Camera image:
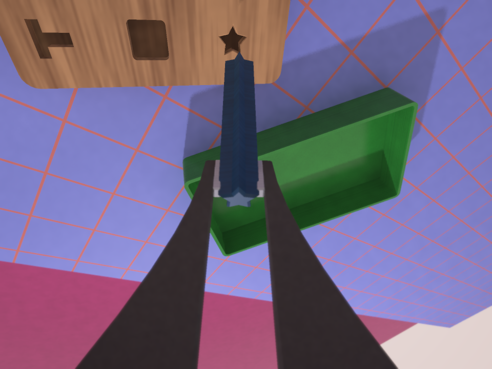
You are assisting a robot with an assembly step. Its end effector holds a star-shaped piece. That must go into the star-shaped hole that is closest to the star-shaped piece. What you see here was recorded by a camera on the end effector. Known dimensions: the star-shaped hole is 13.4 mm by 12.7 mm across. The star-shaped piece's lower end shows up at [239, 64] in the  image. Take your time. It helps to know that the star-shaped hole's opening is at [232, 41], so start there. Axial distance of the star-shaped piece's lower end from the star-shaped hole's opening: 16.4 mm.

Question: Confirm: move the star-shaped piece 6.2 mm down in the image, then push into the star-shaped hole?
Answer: Not yet. That move goes the wrong way. Swing the star-shaped piece's back end 11.6 degrees right and 17.0 degrees up in the image, pivoting on its leading end. Twist it 3.6 degrees clockwise, as seen from its back end. Shift the star-shaped piece 6.2 mm up in the image. Then push it straight in.
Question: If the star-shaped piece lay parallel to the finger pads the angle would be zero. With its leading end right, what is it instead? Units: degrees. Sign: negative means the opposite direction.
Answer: -0.1
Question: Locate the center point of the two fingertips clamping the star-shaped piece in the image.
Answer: [238, 164]
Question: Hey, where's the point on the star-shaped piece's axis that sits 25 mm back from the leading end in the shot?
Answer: [239, 100]
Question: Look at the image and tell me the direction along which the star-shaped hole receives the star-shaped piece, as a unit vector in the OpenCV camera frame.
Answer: [-0.22, -0.63, 0.75]
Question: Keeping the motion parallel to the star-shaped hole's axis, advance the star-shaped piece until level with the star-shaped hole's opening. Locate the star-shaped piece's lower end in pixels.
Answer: [232, 55]
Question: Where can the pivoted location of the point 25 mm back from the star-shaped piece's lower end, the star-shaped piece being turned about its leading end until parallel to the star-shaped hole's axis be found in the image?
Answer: [252, 82]
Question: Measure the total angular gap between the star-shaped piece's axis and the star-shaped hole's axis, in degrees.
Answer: 20.8
